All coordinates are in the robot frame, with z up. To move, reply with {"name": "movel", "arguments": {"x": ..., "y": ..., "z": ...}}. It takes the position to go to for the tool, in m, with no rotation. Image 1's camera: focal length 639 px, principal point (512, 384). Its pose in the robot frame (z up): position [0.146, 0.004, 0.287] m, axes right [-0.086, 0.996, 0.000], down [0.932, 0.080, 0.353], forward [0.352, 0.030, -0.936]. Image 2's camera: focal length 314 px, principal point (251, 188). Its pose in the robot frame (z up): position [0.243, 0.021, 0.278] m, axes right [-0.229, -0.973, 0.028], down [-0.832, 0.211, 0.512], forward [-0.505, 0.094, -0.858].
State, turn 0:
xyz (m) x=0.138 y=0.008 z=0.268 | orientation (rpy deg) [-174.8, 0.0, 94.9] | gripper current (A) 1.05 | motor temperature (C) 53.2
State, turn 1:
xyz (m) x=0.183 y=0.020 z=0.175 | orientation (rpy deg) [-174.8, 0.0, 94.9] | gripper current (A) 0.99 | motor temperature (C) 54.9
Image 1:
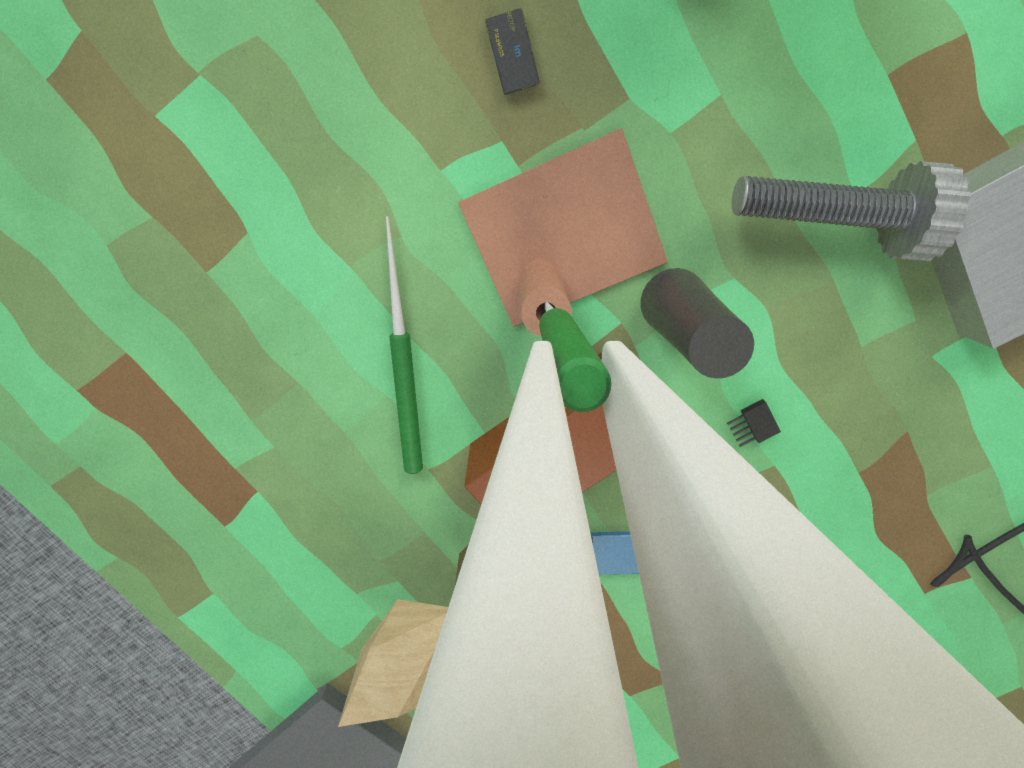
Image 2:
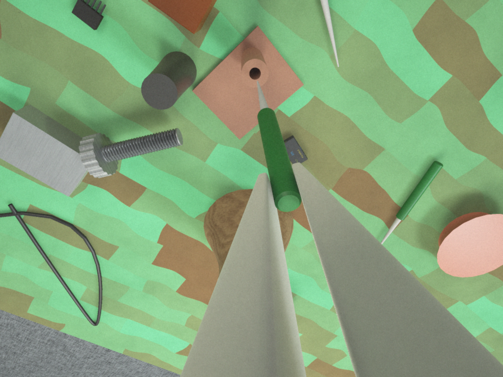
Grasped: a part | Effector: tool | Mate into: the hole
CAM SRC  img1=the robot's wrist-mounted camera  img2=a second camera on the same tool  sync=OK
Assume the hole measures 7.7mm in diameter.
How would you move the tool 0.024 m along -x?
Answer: {"name": "movel", "arguments": {"x": 0.159, "y": 0.020, "z": 0.175}}

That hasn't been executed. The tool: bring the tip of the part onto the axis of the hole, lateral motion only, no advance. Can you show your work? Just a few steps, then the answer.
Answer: Now at x=0.183 y=0.020 z=0.175
Move by x=0.004 y=0.001 z=0.000
x: 0.183 + 0.004 = 0.187
y: 0.020 + 0.001 = 0.021
z: 0.175 + 0.000 = 0.175
Answer: {"name": "movel", "arguments": {"x": 0.187, "y": 0.021, "z": 0.175}}

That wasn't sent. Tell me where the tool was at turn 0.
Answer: x=0.138 y=0.008 z=0.268
